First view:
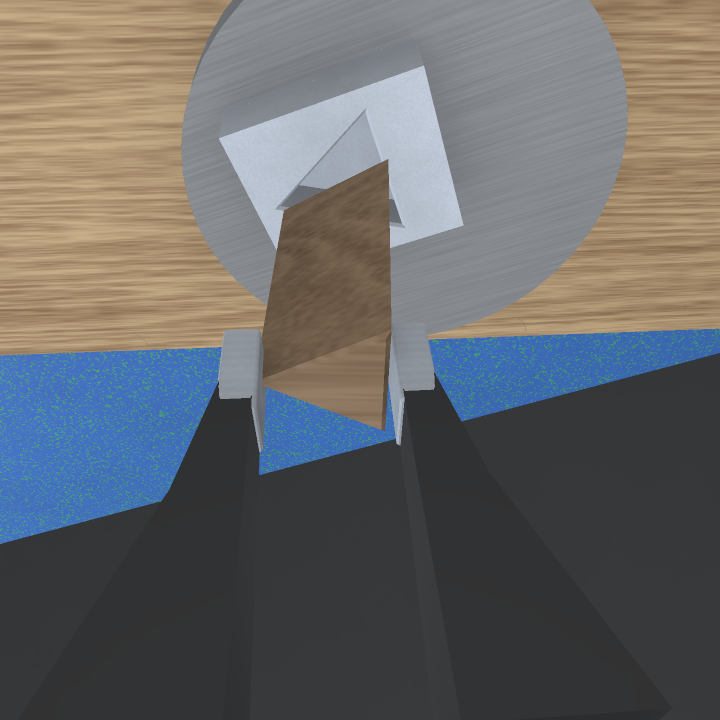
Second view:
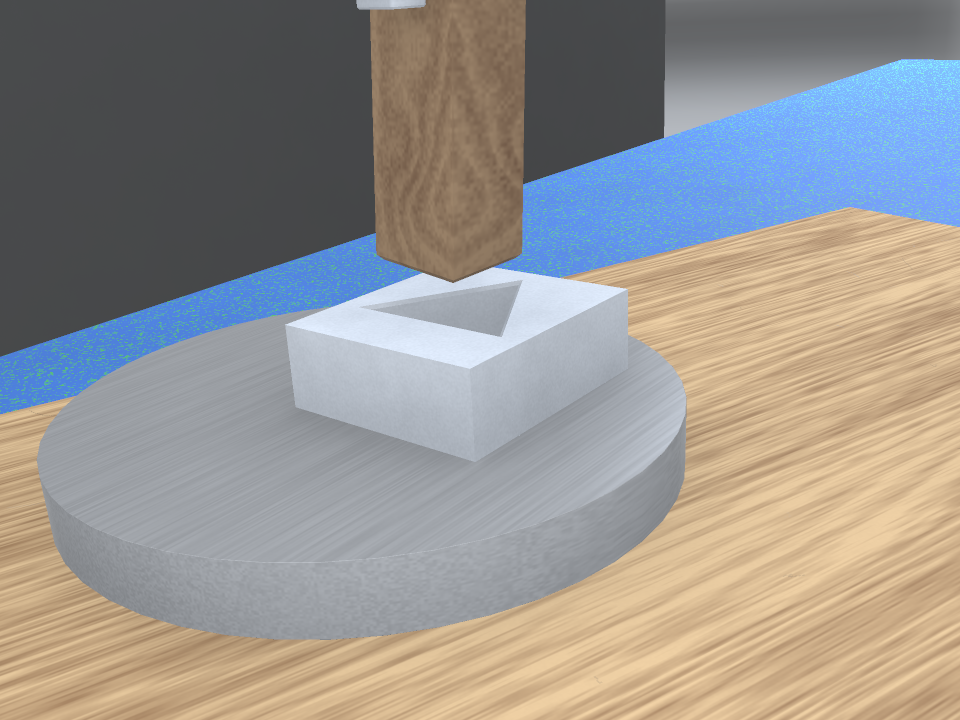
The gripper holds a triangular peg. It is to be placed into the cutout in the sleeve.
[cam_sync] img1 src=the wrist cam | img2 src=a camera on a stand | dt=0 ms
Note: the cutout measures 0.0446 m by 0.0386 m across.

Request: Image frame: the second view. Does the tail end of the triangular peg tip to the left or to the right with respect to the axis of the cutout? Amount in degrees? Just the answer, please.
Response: right, 3.3°

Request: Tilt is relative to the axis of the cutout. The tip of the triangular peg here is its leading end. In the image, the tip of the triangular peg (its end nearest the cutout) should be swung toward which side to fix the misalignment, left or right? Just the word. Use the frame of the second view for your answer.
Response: right

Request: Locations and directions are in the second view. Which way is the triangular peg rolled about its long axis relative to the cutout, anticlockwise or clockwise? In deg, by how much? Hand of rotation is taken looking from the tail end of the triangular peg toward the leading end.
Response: clockwise, 18.5°

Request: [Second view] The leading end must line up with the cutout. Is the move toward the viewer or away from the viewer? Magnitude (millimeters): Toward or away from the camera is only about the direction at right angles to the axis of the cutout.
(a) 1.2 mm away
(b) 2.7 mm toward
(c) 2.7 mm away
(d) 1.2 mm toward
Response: b

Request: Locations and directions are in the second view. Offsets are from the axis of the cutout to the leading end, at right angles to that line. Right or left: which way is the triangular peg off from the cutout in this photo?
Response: It's off to the left.

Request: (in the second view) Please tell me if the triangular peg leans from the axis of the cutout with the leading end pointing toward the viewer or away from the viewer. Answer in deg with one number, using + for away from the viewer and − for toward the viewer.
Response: -4.1
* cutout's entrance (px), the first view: (349, 184)
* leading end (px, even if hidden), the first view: (352, 209)
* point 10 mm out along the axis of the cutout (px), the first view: (351, 200)
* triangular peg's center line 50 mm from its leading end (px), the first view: (346, 311)
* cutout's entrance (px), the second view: (460, 306)
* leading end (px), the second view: (450, 266)
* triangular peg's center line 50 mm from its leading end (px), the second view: (449, 67)
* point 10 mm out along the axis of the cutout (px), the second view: (458, 269)
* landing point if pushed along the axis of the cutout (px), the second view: (453, 303)
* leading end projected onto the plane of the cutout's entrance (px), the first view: (350, 193)

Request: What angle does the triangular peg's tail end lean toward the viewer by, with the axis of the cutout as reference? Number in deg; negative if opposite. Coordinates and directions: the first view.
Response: -1.4

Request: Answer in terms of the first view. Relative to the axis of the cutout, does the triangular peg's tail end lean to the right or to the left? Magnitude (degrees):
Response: left, 5.1°

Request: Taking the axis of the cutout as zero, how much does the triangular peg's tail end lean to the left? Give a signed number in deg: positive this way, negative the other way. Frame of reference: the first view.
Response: 5.1
